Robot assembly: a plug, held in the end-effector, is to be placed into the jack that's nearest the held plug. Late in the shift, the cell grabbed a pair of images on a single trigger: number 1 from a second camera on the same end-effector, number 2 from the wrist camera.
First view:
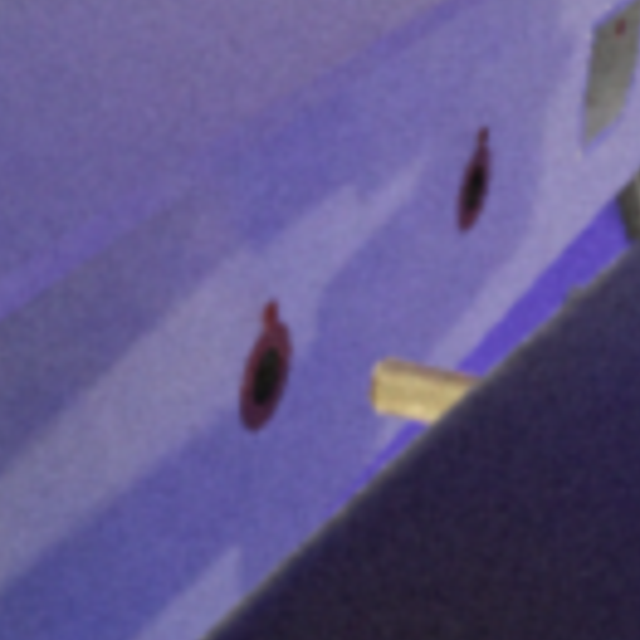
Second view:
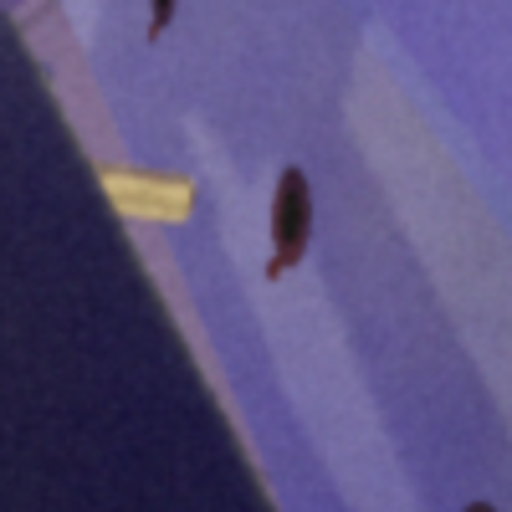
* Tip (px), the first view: (374, 383)
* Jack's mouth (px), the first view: (265, 376)
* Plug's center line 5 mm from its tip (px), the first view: (441, 396)
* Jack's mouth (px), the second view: (291, 217)
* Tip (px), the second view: (191, 200)
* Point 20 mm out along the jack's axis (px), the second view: (44, 211)
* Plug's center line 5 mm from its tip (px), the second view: (129, 191)
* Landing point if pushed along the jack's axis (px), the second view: (279, 201)
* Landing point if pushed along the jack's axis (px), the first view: (283, 356)
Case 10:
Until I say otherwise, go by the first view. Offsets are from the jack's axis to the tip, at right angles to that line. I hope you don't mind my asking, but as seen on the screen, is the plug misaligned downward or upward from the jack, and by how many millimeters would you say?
Upward, 2 mm
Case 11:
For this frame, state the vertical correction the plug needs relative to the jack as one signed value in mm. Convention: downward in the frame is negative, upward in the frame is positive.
-2 mm
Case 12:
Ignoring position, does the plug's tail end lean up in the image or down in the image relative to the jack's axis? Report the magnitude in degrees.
4.4° up
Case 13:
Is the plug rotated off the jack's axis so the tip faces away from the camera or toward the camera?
Toward
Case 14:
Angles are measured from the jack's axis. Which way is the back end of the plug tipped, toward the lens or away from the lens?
Away from the lens
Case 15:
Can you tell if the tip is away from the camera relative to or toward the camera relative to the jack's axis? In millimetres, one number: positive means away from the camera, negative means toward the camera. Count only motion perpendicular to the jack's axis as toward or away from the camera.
+2
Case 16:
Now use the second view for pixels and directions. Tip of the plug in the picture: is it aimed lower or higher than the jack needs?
lower
